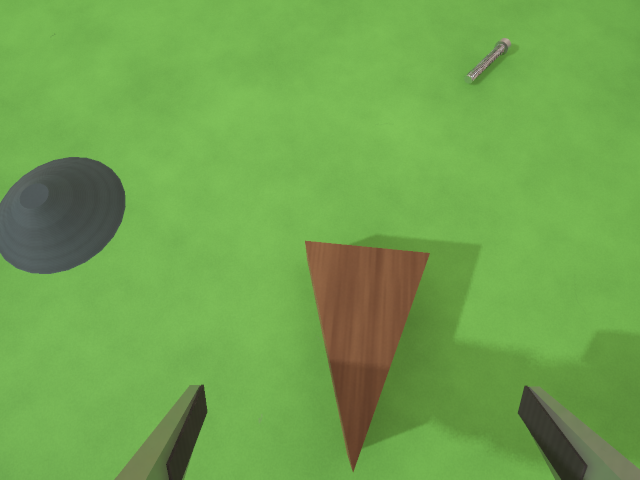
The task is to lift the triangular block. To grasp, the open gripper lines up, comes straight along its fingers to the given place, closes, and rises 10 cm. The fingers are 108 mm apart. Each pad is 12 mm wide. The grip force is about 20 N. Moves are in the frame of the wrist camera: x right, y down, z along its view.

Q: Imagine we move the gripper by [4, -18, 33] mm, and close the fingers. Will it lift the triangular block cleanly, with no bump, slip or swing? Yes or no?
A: Yes

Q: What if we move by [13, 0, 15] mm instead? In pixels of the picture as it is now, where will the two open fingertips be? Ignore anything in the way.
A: [252, 381] and [533, 382]
